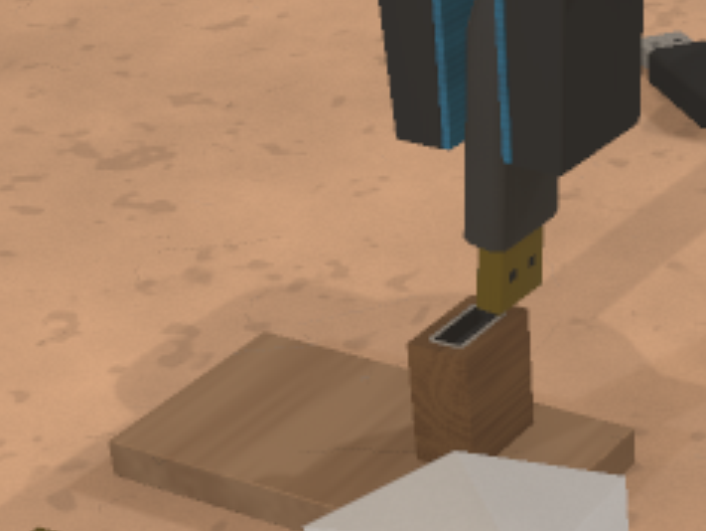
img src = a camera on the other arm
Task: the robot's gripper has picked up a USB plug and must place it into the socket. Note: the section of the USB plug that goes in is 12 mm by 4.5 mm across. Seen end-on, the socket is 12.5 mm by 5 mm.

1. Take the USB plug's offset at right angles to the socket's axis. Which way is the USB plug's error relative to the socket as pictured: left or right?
Right

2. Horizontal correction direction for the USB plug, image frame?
left

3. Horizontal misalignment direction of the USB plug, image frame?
right

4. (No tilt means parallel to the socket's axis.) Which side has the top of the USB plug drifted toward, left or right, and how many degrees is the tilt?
Right, 4.2°

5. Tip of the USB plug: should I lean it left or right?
Right.

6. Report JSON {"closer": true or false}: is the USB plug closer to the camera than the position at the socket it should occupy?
{"closer": false}

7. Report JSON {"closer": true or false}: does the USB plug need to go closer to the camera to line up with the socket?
{"closer": true}

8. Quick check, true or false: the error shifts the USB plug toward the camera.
False
